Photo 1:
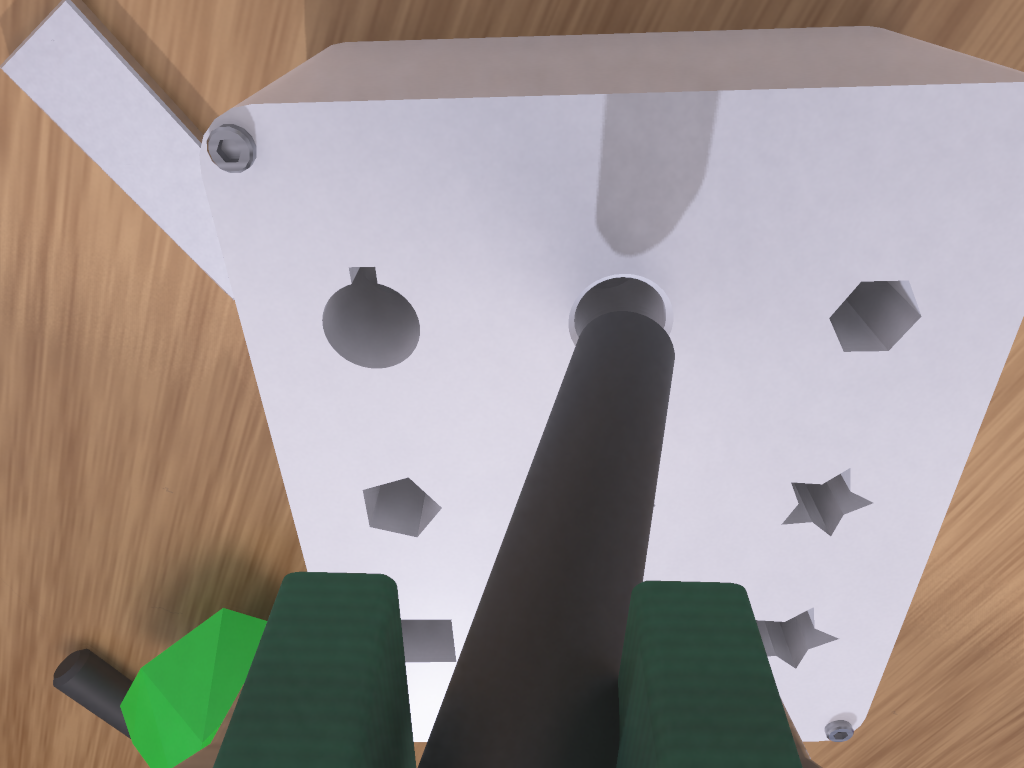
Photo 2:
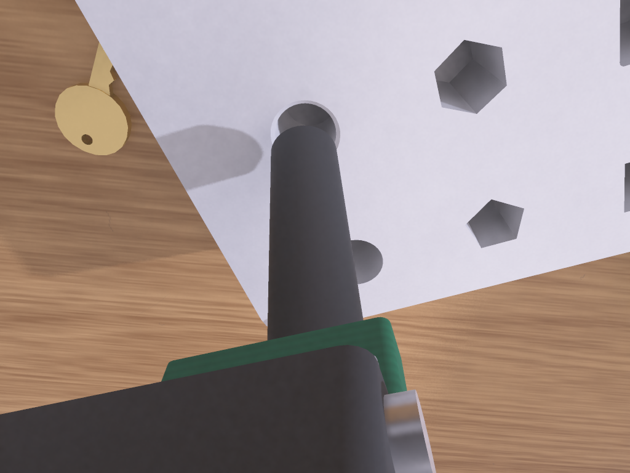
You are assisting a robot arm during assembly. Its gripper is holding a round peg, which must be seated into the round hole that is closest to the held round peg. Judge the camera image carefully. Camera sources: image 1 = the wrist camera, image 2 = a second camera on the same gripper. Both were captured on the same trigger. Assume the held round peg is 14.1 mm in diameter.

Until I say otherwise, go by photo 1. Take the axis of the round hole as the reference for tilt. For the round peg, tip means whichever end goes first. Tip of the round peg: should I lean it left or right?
Left.
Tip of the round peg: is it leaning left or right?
Right.
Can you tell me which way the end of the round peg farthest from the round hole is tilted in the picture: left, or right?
Left
